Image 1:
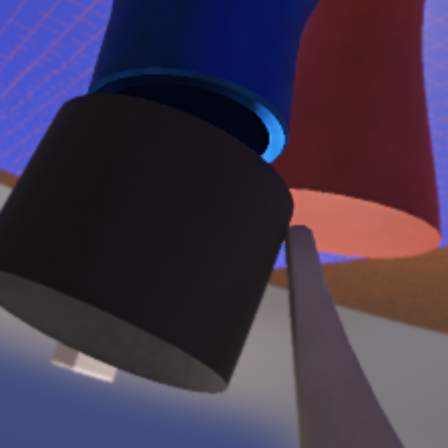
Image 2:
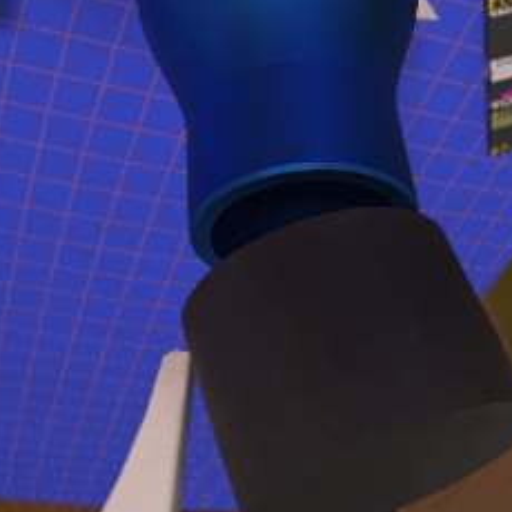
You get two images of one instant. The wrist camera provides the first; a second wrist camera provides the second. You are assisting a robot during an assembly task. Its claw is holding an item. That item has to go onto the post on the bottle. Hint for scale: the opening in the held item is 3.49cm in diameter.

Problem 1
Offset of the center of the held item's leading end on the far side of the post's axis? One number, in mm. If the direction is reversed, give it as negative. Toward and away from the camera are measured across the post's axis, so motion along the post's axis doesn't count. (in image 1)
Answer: -1.8

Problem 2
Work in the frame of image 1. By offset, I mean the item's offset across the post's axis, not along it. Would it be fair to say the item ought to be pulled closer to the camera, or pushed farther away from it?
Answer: pushed

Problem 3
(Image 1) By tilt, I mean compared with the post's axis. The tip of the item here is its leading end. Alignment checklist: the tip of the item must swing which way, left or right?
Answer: left

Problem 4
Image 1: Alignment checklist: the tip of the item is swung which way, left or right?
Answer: right

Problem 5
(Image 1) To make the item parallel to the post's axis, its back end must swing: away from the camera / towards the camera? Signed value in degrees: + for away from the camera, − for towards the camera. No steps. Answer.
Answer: -1.4

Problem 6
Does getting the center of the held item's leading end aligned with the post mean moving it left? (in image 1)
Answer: No
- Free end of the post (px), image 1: (184, 130)
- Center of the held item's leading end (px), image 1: (172, 170)
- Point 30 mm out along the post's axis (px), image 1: (148, 306)
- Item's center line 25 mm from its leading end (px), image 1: (104, 313)
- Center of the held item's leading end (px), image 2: (317, 292)
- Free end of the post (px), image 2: (305, 235)
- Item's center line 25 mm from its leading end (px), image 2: (383, 451)
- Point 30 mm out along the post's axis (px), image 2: (334, 433)
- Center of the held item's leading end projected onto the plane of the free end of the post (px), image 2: (310, 241)
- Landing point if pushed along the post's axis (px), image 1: (181, 124)
